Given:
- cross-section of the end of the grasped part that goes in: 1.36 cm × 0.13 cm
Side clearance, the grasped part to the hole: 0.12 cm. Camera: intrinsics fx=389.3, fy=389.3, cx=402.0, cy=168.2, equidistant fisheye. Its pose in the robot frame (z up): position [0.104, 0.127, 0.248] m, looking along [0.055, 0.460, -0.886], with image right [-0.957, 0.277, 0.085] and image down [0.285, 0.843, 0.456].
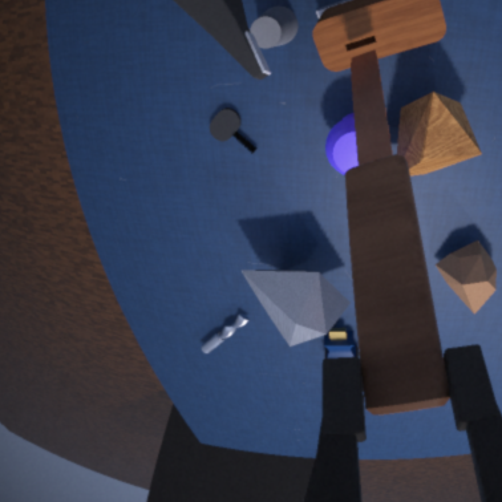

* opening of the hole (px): (360, 43)
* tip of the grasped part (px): (363, 54)
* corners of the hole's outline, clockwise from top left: (344, 44), (374, 35), (376, 41), (347, 51)
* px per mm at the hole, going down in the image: 1.9
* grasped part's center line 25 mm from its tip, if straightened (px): (364, 69)
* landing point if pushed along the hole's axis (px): (362, 48)

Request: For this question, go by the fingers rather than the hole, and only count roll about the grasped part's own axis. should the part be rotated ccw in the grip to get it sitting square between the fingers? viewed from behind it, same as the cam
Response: no

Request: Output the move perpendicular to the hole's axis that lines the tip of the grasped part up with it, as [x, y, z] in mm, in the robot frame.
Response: [0.2, -3.1, 0.3]

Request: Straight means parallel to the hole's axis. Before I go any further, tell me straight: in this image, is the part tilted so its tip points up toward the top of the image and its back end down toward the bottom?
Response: Yes

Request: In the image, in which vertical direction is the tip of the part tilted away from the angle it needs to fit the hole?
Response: Up

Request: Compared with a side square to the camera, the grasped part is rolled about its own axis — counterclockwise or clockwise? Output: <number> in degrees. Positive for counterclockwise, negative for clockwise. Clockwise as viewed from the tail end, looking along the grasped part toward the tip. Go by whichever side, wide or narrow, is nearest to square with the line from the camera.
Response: 16

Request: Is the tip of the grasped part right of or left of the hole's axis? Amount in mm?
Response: 1.1 mm right

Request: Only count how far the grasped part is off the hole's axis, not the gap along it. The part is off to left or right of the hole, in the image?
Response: Right

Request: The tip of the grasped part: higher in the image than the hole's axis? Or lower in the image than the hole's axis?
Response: lower

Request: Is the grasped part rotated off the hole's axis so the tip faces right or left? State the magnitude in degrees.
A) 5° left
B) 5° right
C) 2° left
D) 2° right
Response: C

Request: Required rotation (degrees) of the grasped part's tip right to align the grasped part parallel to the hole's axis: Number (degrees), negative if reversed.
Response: 2

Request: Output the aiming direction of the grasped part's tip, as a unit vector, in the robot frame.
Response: [-0.06, -0.42, -0.90]
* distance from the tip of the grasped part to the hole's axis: 3.1 mm
